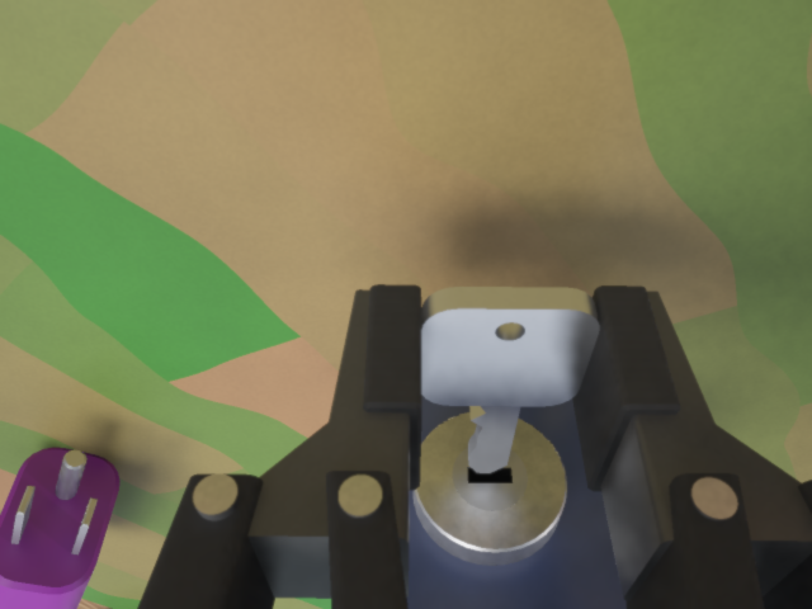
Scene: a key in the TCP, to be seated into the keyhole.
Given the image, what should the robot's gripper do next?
Move the key 1.5 mm right. Then guide it straight in.
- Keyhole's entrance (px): (489,475)
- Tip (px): (483,465)
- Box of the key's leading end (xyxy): [476, 458, 490, 473]
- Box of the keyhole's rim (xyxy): [467, 467, 512, 483]
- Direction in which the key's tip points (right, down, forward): [0.00, 0.64, 0.77]
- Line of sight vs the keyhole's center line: 28°
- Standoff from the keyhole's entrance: 2.8 mm
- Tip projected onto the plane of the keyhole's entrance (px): (481,473)
